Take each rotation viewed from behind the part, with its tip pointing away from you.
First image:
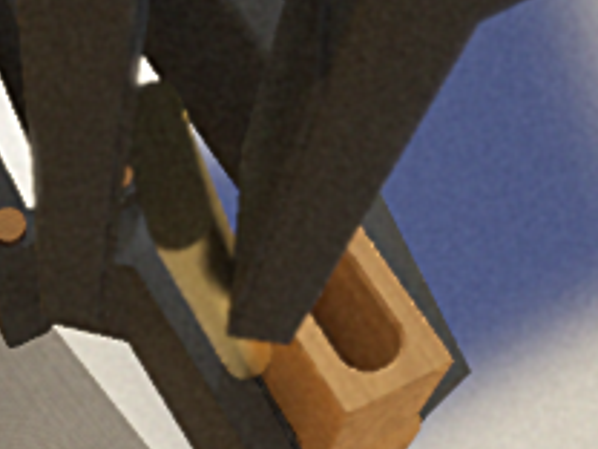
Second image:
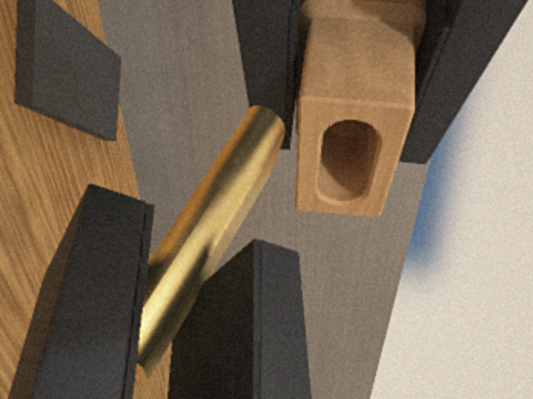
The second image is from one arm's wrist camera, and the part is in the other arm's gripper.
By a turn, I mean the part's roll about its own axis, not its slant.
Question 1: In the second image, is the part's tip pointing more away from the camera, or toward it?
away
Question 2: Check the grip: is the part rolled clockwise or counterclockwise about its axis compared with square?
counterclockwise
